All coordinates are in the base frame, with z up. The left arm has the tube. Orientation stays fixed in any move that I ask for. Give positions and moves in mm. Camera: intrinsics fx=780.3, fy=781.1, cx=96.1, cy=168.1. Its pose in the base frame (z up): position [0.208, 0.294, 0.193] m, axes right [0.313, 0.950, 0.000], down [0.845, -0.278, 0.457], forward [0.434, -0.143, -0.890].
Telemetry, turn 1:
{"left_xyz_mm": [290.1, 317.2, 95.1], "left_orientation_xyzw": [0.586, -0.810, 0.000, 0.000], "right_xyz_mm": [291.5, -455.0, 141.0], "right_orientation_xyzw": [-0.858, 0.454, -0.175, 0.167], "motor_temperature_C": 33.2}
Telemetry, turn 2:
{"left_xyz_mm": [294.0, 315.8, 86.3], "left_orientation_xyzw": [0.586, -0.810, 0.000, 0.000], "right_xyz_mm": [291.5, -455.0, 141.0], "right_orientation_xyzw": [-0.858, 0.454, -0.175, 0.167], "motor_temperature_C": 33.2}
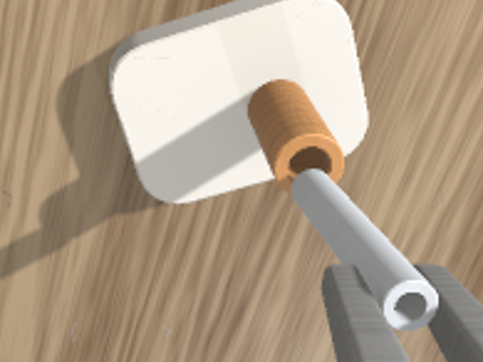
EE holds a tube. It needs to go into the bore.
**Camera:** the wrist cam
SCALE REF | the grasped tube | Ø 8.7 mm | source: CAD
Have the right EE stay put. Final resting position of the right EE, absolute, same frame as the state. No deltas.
[291.5, -455.0, 141.0]
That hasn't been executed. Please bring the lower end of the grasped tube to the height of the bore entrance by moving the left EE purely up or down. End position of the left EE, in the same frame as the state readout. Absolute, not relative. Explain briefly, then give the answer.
Now at [294.0, 315.8, 86.3]
Move by [0.0, 0.0, -2.1]
x: 294.0 + 0.0 = 294.0
y: 315.8 + 0.0 = 315.8
z: 86.3 - 2.1 = 84.2
So: [294.0, 315.8, 84.2]
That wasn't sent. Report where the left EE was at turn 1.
[290.1, 317.2, 95.1]
